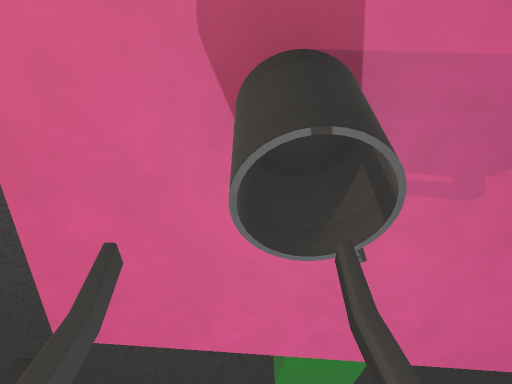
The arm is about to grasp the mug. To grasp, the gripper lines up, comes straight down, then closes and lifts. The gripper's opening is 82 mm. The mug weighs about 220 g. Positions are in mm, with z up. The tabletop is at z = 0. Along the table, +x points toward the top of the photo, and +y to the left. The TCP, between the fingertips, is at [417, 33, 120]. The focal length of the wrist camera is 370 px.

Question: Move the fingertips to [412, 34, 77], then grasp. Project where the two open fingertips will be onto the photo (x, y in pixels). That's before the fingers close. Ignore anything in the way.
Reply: [144, 191] and [316, 189]

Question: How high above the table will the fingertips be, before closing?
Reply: 77 mm

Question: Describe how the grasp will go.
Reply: It's held firmly, and lifts cleanly.
